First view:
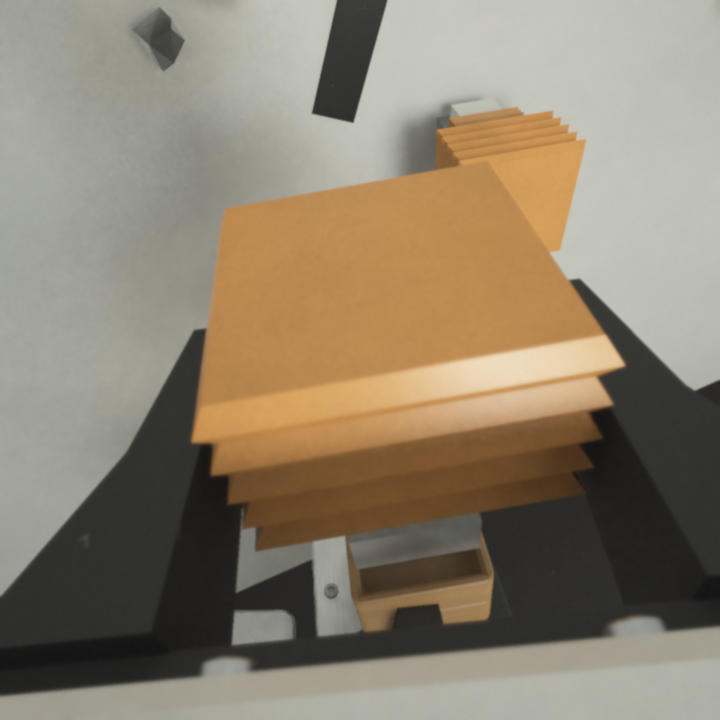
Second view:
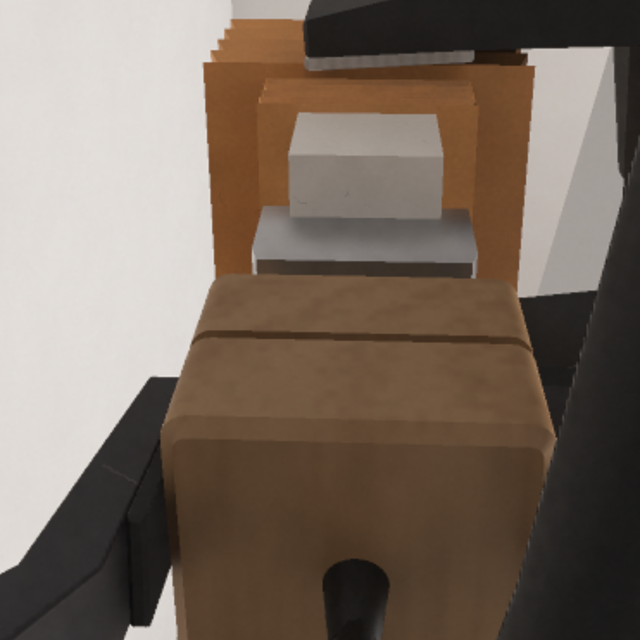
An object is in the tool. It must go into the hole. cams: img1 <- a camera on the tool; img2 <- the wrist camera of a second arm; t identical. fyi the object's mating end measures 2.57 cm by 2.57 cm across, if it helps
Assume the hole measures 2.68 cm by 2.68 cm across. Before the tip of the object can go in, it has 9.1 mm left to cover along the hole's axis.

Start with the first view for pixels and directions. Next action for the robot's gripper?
It's lined up and straight, so slide it straight in.
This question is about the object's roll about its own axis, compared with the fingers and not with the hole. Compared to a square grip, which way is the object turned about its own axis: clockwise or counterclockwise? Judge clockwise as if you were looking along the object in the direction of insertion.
Counterclockwise
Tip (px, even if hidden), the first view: (407, 506)
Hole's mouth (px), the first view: (410, 526)
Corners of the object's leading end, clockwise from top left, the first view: (348, 470), (448, 453), (476, 548), (360, 568)
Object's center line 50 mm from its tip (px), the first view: (386, 345)
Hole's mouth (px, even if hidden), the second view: (361, 402)
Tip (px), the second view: (363, 353)
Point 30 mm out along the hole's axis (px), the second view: (365, 266)
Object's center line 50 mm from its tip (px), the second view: (367, 180)
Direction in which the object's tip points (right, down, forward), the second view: [-0.03, 0.36, -0.93]
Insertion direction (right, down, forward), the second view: [-0.04, 0.36, -0.93]
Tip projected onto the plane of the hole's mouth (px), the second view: (361, 402)
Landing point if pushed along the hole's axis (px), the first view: (410, 526)
